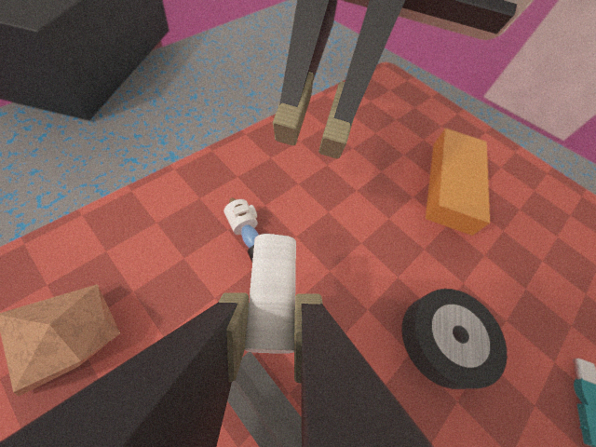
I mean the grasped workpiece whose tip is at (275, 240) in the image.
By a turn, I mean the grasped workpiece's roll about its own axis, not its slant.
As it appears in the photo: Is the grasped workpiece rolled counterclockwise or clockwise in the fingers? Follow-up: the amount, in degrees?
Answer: clockwise, 12°

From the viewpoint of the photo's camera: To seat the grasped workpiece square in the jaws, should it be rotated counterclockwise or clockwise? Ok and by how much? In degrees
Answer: counterclockwise, 12°
